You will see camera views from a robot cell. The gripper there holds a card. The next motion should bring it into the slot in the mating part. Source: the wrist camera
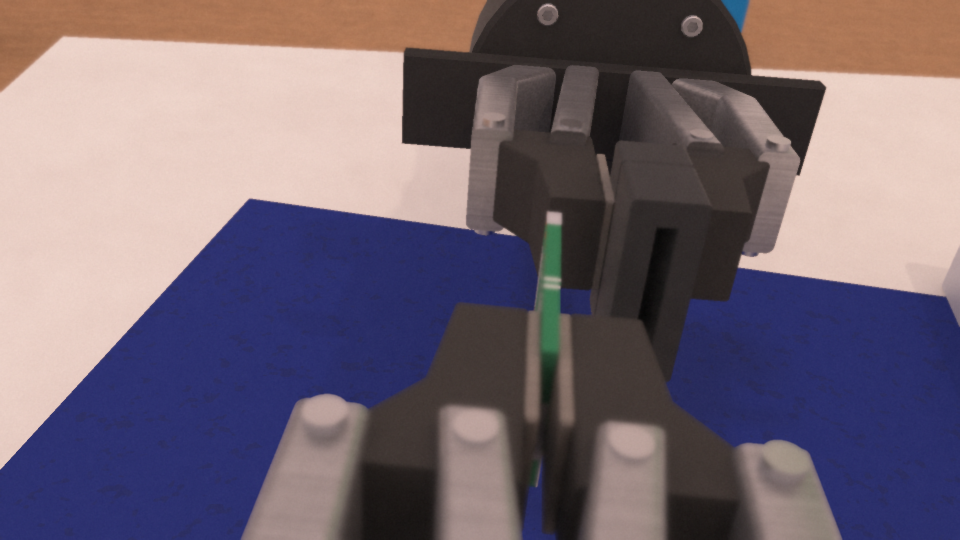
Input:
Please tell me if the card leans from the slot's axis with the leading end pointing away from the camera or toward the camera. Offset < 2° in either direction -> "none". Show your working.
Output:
Leading end at (545, 276)
30 mm back along its center line: (539, 412)
If it were straight, that would be at (551, 402)
The difference has a component of 8.9 px away from the camera
At about 6.1 px/mm, that's 8.9 / 6.1 = 1.5 mm
Its rear end leans asin(1.5 / 30) = 3° that way, so its leading end points toward the camera
Answer: Toward
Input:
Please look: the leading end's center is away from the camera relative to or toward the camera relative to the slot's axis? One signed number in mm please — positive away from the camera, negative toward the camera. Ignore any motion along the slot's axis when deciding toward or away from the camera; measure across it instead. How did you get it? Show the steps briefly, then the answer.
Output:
Leading end at (545, 276), slot at (652, 297)
Gap along the axis ≈ 0.9 mm
Pushed straight in, it lands at (545, 273)
Its miss has a component of 39.0 px toward the camera
Scale that way ≈ 5.27 px/mm
Offset = 39.0 / 5.27 = 7.4 mm
Answer: -7.4
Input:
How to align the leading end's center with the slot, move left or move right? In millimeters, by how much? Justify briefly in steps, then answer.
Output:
Leading end at (545, 276), slot at (652, 297)
Gap along the axis ≈ 0.9 mm
Pushed straight in, it lands at (545, 273)
Its miss has a component of 102.3 px left
Scale that way ≈ 6.33 px/mm
Offset = 102.3 / 6.33 = 16.2 mm
Answer: 16.2 mm right
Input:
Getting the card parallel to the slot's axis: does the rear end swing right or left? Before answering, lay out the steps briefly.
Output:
Leading end at (545, 276)
30 mm back along its center line: (539, 412)
If it were straight, that would be at (551, 402)
The difference has a component of 14.1 px left
At about 7.89 px/mm, that's 14.1 / 7.89 = 1.8 mm
Its rear end leans asin(1.8 / 30) = 3° that way, so its leading end points right
Answer: Right
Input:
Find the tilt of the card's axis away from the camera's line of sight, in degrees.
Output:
35
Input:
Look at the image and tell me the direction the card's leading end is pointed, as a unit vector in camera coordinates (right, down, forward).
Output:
[0.09, -0.57, 0.82]
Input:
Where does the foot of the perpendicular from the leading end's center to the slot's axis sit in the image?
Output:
(653, 300)
